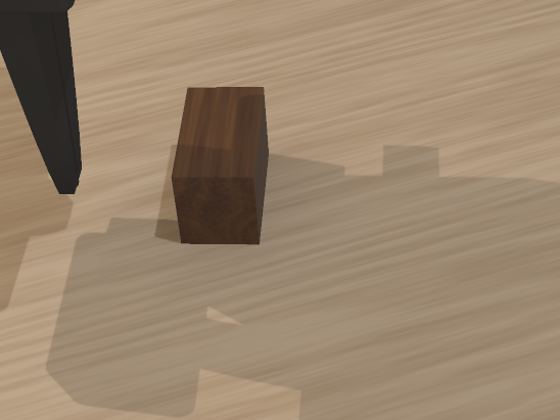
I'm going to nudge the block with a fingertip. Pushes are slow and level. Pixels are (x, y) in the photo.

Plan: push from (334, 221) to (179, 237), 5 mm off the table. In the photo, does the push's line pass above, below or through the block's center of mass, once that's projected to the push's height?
Below it

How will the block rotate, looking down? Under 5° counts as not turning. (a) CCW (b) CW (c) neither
b
